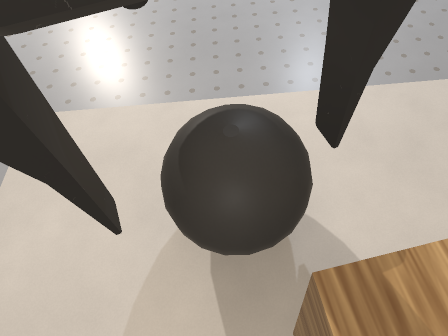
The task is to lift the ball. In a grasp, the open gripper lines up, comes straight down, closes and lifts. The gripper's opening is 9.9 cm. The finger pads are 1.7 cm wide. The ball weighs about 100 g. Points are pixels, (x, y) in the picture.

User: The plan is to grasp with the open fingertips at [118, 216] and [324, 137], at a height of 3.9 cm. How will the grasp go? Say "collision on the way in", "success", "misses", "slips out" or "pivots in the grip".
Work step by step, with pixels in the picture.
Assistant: Way in: clear.
The fingers overlap it by 2.9 cm from their tips.
Width at the pads: 6.7 cm
Once gripped, the pads press on it about 10° from head-on.
Weight: about 100 g
Center of mass: [237, 178], 0.1 cm horizontally from the middle of where it's gripped
The pads can hold that.
Answer: success
